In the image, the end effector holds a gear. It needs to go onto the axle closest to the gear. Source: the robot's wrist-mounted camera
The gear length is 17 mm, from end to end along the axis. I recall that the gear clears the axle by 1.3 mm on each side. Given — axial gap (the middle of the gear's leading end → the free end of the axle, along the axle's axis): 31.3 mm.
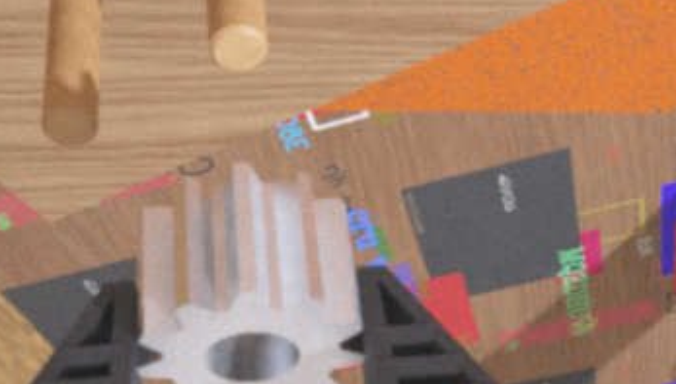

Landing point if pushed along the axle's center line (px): (231, 51)
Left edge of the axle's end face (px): (214, 53)
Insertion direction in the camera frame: [-0.08, -0.84, 0.54]
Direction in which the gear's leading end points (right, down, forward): [-0.08, -0.84, 0.54]

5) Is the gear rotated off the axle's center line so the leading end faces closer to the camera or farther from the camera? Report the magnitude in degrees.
0°
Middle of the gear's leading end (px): (243, 235)

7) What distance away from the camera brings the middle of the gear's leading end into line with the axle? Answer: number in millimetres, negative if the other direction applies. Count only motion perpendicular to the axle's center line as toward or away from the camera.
0

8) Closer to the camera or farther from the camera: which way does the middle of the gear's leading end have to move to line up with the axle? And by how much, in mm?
0 mm
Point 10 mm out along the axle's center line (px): (242, 106)

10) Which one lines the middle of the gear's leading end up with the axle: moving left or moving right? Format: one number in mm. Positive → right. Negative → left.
1

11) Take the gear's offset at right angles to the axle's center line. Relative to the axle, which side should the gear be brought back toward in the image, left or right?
Right
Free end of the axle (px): (238, 52)
